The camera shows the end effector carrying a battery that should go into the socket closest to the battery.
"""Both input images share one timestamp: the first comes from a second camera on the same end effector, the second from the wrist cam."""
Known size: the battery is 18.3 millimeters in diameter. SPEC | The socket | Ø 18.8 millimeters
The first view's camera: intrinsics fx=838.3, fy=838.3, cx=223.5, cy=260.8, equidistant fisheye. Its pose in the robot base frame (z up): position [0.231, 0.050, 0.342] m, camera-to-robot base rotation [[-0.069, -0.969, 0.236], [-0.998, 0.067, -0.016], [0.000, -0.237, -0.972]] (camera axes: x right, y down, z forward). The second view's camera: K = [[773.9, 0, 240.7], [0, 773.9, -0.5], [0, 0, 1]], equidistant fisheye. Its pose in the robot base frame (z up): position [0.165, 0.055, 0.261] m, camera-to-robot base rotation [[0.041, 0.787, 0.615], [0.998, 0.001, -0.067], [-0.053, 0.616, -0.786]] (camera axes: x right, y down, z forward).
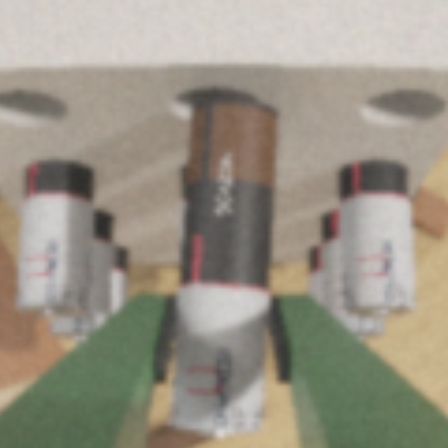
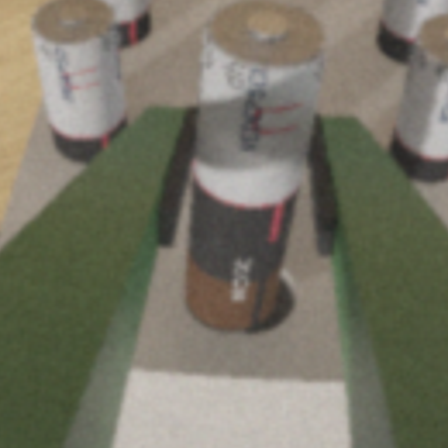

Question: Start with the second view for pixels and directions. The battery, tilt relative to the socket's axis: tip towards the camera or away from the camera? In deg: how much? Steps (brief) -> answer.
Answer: Tip at (229, 297)
50 mm back along its center line: (256, 109)
If it were straight, that would be at (234, 132)
The difference has a component of 26.1 px away from the camera
At about 4.74 px/mm, that's 26.1 / 4.74 = 5.5 mm
Its rear end leans asin(5.5 / 50) = 6° that way, so its tip points towards the camera
Answer: 6° towards
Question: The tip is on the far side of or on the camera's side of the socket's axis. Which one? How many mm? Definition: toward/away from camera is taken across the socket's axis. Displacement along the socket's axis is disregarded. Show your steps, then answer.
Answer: The second view: tip at (229, 297), socket at (250, 293)
The first view: tip at (235, 110), socket at (214, 105)
Let g be the gap along the axis, d the offset away from the second view's camera, and s the offset to the right in the second view
s ≈ -4.3 mm
In the second view it looks -1.0 mm out along the axis: 0.5 g + 0.86 d + 0.02 s = -1.0
In the first view it looks 1.0 mm out along the axis: 0.91 g + 0.41 d + 0.01 s = 1.0
Solving: g = 2.2 mm, d = -2.3 mm
Answer: 2.3 mm to the camera's side
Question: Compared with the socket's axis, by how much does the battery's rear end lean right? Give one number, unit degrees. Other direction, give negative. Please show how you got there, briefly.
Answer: Tip at (229, 297)
50 mm back along its center line: (256, 109)
If it were straight, that would be at (234, 132)
The difference has a component of 20.3 px right
At about 6.49 px/mm, that's 20.3 / 6.49 = 3.1 mm
Its rear end leans asin(3.1 / 50) = 4° that way, so its tip points left
Answer: 4
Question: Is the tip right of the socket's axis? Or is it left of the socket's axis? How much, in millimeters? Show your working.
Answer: Tip at (229, 297), socket at (250, 293)
Gap along the axis ≈ 2.2 mm
Pushed straight in, it lands at (228, 302)
Its miss has a component of 21.3 px left
Scale that way ≈ 4.93 px/mm
Offset = 21.3 / 4.93 = 4.3 mm
Answer: 4.3 mm left
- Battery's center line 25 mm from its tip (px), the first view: (227, 229)
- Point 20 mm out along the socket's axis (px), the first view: (214, 195)
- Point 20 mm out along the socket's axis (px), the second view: (254, 240)
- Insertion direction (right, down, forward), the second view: [-0.03, 0.79, 0.62]
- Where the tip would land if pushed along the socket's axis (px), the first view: (235, 101)
